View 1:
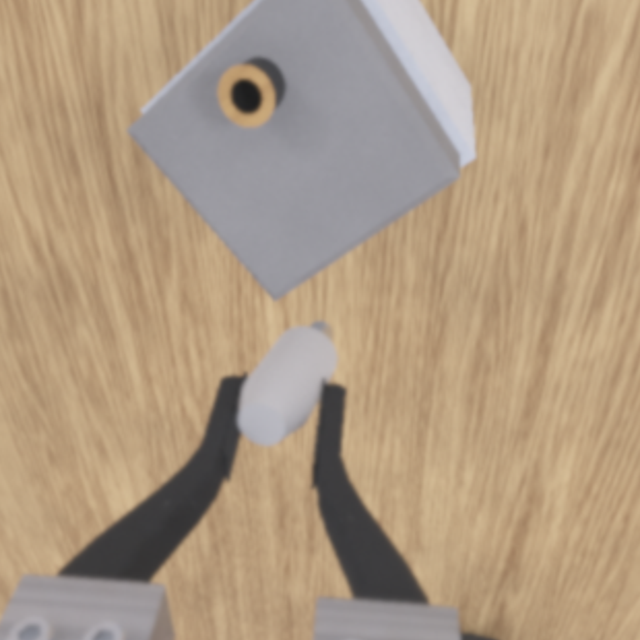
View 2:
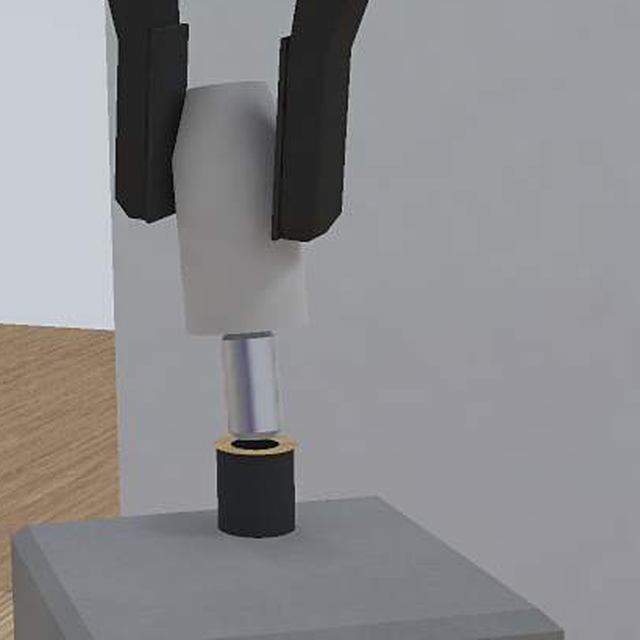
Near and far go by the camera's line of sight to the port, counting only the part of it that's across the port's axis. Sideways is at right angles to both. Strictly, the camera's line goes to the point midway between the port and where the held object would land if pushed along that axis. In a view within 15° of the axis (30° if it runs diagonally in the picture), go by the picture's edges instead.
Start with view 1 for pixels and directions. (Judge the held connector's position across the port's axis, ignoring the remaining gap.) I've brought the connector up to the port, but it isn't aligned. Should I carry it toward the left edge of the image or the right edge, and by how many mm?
The left edge, 34.9 mm
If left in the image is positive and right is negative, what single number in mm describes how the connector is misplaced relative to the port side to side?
-34.9 mm
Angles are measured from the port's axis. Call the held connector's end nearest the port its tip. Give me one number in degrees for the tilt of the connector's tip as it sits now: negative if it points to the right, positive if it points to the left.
-8°
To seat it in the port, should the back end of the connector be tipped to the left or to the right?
right
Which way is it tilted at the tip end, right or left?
right
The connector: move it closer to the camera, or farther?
Closer
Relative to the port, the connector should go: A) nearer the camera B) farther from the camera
A
